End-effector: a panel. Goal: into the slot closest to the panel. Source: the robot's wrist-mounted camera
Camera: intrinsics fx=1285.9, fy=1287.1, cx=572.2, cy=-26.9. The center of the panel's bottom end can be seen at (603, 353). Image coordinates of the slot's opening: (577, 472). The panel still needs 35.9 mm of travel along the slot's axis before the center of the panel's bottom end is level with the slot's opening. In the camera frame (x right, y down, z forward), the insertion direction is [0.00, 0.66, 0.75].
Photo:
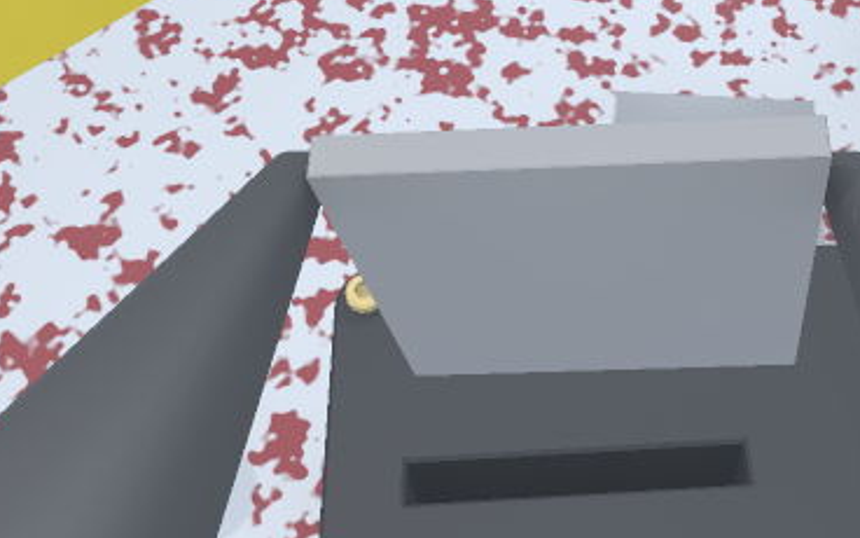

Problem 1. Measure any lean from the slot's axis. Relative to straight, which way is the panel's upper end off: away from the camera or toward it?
Its upper end is off toward the camera.
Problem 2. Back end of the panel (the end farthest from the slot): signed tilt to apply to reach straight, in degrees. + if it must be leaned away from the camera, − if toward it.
6°
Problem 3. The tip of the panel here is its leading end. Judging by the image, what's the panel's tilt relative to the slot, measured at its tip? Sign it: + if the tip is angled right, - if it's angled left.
4°
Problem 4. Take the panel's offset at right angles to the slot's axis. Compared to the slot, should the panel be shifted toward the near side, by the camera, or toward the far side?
Toward the near side, 4 mm.
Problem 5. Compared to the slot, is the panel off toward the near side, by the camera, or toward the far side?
Toward the far side, 4 mm.
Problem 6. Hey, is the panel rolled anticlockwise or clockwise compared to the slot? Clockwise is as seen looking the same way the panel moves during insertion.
Clockwise
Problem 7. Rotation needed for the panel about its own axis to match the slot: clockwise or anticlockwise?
Anticlockwise
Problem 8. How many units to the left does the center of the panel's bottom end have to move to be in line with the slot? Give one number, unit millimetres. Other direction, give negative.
3
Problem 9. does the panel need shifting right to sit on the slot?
no
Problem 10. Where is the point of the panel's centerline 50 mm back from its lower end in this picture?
(575, 198)
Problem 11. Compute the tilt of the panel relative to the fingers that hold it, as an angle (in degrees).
55 deg
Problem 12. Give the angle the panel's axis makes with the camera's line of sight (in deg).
19 deg
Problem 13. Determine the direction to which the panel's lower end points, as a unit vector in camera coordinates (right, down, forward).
[0.08, 0.58, 0.81]
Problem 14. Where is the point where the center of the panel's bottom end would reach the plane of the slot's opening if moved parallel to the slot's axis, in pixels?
(599, 450)
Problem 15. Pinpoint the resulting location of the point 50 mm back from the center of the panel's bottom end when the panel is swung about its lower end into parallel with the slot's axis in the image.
(611, 158)
